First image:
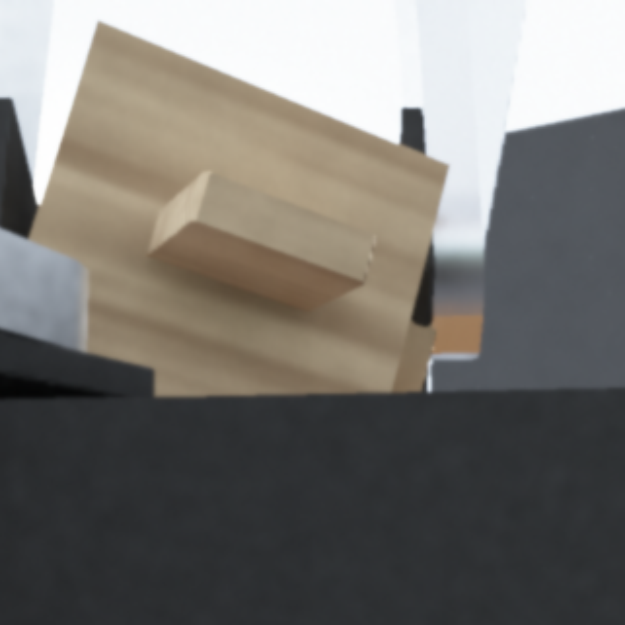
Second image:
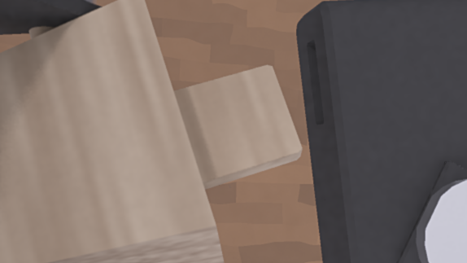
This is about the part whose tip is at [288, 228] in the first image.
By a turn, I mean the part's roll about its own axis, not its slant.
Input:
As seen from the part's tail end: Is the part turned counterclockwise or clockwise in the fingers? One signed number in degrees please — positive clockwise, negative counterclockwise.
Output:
-17
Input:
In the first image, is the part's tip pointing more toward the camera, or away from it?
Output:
Toward
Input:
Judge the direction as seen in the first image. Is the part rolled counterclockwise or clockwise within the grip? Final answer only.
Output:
Clockwise
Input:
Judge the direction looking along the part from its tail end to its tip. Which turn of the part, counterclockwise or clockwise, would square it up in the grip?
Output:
Clockwise
